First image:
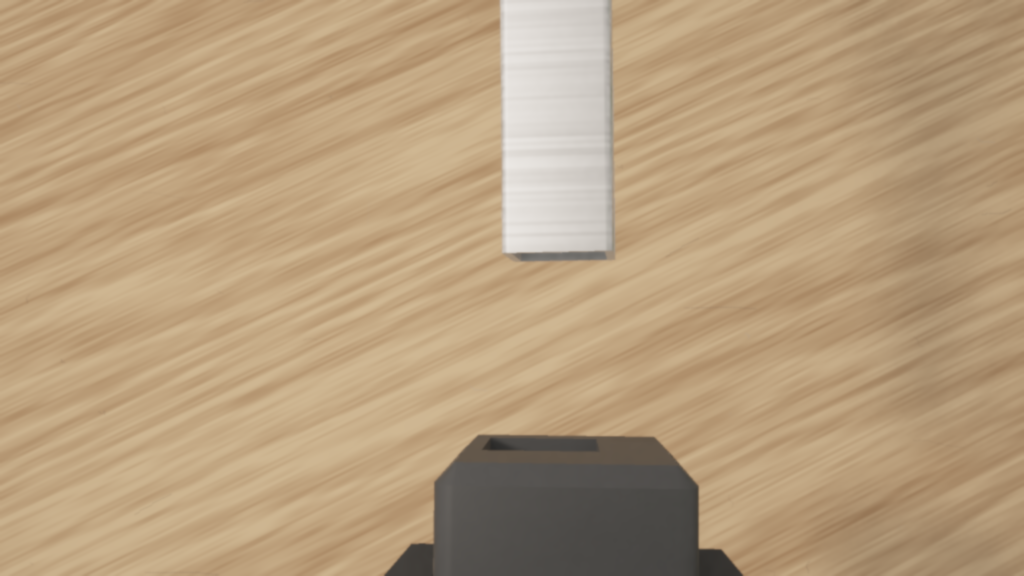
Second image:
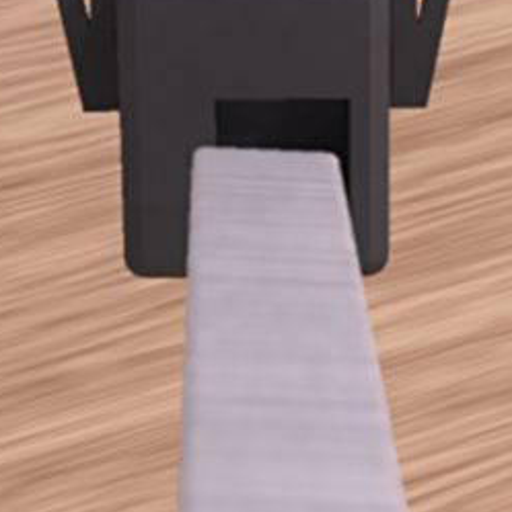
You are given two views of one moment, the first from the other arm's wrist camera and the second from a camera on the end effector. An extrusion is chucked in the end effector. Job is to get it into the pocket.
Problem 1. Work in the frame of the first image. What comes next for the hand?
Turn the extrusion 4° counterclockwise, as seen from its back end. Shift the extrusion 2.5 mm left and 1.4 mm away from the camera. Then push it straight in.
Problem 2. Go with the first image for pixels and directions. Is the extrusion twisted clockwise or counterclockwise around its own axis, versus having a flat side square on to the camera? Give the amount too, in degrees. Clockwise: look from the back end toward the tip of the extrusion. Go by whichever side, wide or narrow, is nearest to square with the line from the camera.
clockwise, 4°
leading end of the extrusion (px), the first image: (561, 256)
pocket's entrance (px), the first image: (541, 444)
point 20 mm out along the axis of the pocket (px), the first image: (542, 302)
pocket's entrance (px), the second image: (283, 163)
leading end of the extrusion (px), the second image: (262, 219)
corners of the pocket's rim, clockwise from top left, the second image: (214, 99), (350, 97), (350, 227), (217, 228)
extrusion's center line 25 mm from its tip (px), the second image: (267, 302)
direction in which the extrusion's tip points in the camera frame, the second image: [0.02, -0.26, 0.97]
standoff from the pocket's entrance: 26.4 mm
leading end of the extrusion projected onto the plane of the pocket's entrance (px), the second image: (261, 153)
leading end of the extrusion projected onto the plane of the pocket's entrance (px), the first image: (559, 445)
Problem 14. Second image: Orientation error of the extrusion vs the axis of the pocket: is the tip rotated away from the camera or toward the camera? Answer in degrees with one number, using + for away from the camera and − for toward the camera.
-1
